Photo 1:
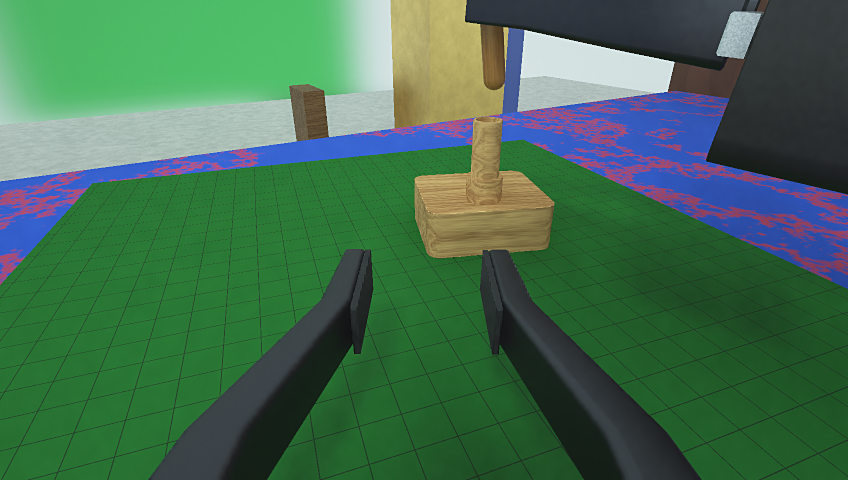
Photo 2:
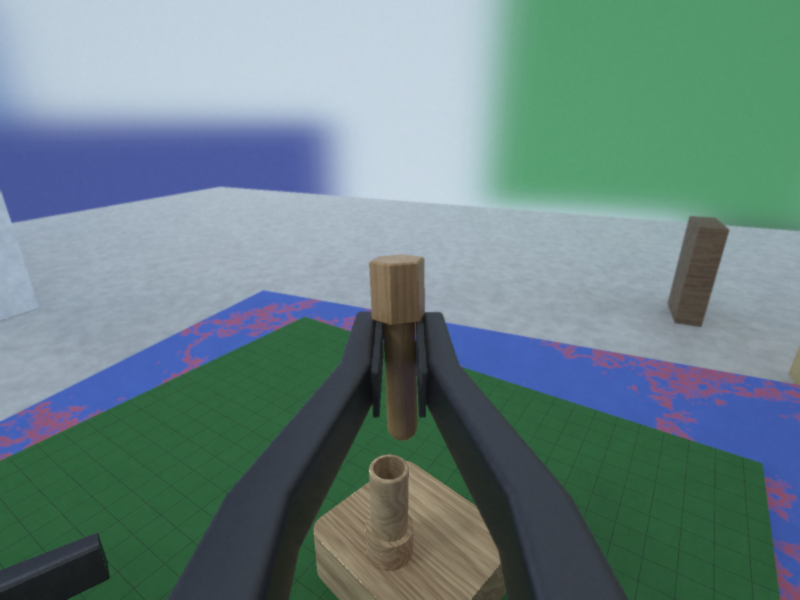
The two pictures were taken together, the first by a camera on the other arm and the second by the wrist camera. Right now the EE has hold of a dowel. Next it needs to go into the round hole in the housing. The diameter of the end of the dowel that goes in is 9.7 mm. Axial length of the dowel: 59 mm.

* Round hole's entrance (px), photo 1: (488, 119)
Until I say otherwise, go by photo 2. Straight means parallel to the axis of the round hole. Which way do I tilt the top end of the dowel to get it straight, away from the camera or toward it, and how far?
Toward the camera, 7 degrees
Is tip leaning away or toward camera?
toward
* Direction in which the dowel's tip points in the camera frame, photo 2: [0.03, 0.96, 0.27]
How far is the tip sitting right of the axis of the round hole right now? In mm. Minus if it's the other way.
4.6
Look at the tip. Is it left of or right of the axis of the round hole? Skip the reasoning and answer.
Right
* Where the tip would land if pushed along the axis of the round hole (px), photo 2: (402, 467)
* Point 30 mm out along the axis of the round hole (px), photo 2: (388, 391)
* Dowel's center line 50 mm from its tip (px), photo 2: (398, 288)
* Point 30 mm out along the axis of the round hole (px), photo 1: (492, 47)
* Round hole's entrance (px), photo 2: (389, 467)
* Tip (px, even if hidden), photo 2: (403, 438)
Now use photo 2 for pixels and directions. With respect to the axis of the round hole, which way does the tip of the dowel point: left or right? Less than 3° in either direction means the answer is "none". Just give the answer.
none
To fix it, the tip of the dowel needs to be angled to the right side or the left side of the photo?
It needs to be angled to the left side.
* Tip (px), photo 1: (494, 89)
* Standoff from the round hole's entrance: 12.2 mm
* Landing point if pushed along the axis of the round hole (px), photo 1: (493, 117)
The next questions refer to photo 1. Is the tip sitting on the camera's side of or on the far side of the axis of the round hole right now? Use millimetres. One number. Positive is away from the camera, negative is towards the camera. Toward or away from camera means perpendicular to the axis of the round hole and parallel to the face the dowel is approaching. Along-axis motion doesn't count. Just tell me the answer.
4.0
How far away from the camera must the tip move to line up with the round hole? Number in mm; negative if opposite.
-4.0
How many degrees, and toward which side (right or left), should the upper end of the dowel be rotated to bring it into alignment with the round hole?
7° to the right
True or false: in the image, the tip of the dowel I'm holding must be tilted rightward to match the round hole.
False
